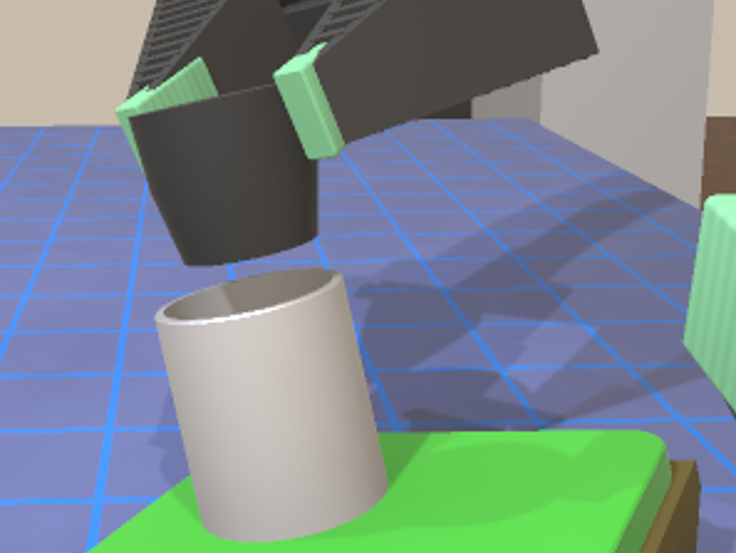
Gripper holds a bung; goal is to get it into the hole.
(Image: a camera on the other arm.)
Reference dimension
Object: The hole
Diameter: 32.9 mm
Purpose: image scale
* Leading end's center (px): [250, 248]
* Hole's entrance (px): [247, 293]
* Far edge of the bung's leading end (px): [248, 239]
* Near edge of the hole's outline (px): [251, 311]
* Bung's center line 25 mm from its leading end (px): [221, 119]
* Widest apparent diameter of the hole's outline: 173 px
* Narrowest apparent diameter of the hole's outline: 33 px
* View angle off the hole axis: 79°
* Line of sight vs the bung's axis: 81°
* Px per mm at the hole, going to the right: 5.3
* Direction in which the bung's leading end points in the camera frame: [0.22, 0.97, 0.05]
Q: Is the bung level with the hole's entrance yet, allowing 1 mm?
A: No
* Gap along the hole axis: 8.4 mm
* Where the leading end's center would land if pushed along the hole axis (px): [260, 291]
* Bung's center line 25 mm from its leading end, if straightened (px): [221, 119]
